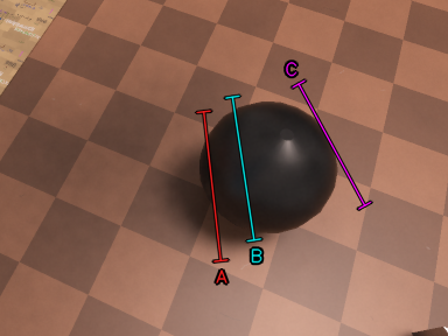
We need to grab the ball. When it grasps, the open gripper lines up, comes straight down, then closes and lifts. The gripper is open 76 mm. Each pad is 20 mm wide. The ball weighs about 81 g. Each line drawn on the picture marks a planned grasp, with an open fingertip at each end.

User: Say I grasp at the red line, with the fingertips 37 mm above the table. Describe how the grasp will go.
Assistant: It slips out as the fingers close.
